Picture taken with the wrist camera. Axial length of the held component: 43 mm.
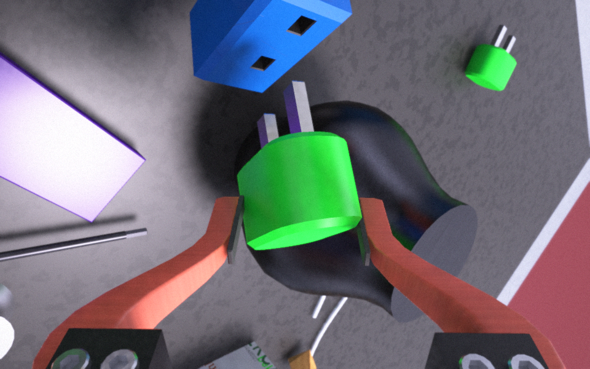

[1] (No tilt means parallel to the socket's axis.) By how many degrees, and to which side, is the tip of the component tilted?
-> 3° to the left
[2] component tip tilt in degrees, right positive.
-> -3
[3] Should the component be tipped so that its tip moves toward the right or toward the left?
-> Its tip should move toward the right.
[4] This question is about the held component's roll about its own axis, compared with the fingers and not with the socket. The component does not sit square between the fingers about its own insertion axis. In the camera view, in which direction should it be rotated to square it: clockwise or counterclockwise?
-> Counterclockwise
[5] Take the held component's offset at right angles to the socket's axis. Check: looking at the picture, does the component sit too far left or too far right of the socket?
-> Too far left
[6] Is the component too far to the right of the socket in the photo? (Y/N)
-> N
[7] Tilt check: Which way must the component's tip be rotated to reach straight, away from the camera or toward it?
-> The tip must be rotated 2° away from the camera.
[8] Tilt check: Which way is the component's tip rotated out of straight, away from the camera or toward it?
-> The tip is rotated 2° toward the camera.
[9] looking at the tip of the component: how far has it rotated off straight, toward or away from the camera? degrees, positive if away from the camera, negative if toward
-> -2°
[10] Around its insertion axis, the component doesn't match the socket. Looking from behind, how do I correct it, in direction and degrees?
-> Clockwise by 10°
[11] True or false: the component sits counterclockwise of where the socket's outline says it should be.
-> True.
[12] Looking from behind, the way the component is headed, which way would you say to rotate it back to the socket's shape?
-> Clockwise.
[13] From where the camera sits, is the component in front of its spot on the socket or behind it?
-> behind
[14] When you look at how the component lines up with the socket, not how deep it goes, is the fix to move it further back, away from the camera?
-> No
